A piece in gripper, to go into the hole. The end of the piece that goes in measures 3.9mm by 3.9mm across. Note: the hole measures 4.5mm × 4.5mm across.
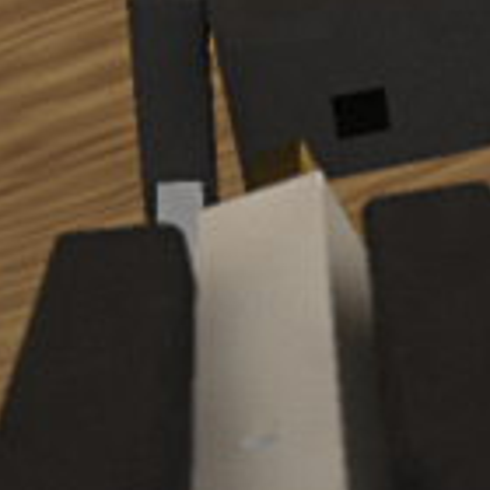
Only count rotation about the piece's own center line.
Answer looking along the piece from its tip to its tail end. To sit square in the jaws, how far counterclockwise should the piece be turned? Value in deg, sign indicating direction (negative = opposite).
15
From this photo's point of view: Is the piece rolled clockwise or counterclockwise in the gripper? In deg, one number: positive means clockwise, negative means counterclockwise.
-15
